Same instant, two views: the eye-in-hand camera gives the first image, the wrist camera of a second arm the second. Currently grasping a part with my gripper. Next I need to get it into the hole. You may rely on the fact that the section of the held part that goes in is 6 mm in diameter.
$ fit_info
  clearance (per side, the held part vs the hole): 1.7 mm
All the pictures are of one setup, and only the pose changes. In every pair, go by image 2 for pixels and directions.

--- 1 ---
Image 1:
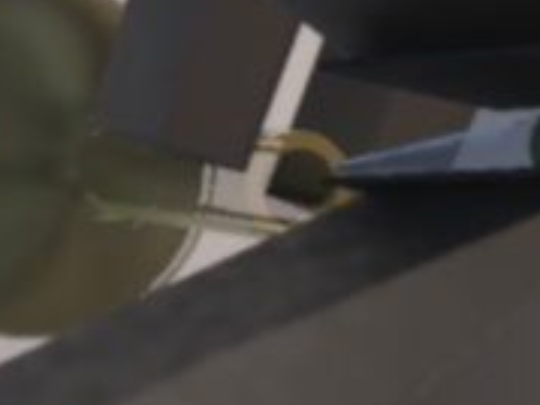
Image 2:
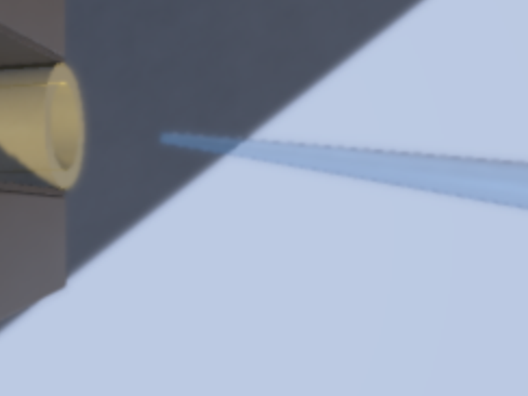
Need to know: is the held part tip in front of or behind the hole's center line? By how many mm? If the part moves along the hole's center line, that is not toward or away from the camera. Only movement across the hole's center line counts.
in front, 2.4 mm
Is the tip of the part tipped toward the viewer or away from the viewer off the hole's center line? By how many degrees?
away, 2°
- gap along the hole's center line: 11.0 mm

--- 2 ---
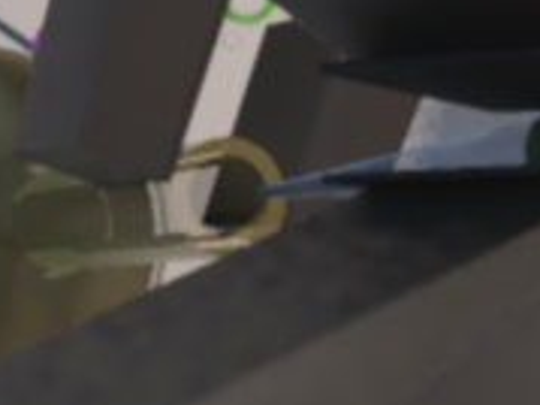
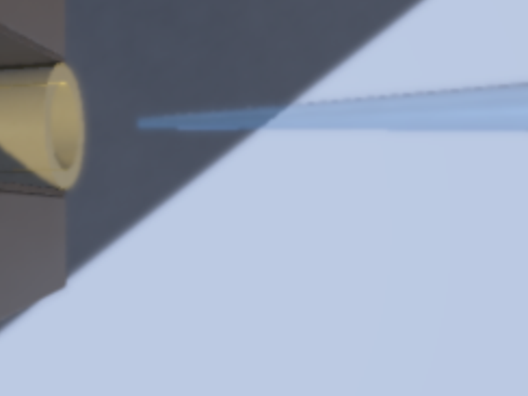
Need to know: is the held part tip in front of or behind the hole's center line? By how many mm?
0.0 mm
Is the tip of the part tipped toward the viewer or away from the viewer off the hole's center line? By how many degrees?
0°
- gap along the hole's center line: 8.0 mm
